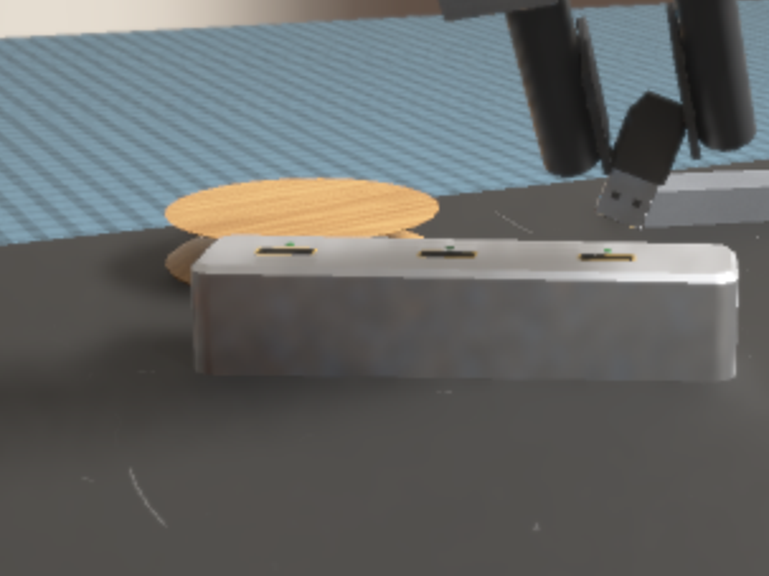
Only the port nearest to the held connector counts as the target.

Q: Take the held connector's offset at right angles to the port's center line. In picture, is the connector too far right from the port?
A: Yes
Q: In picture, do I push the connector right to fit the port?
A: No
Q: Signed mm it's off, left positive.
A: -2.3 mm
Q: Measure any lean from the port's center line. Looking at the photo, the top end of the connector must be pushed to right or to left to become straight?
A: left
